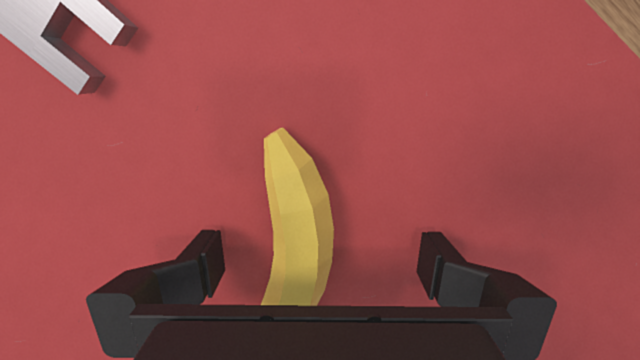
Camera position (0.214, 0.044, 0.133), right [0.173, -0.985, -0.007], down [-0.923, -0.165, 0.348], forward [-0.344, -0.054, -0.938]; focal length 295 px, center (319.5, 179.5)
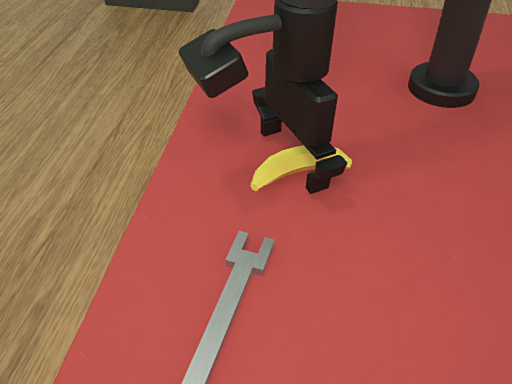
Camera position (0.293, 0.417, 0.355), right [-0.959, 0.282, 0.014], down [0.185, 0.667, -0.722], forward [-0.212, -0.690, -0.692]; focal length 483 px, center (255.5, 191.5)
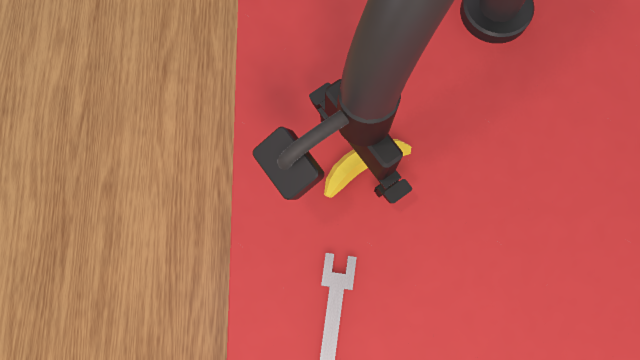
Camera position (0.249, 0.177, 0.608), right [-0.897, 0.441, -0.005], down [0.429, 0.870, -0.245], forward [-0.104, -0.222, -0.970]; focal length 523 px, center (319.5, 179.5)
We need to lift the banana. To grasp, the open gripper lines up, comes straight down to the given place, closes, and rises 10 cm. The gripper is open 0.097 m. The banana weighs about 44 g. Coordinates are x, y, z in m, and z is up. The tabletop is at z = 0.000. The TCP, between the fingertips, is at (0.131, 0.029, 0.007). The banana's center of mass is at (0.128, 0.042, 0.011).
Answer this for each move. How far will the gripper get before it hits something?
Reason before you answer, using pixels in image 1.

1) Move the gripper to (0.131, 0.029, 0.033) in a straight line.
Path of the gripper's tip: (320, 251) to (320, 287)
Height above the table: 0.007 m to 0.033 m
Nothing is in the way.
Answer: All the way
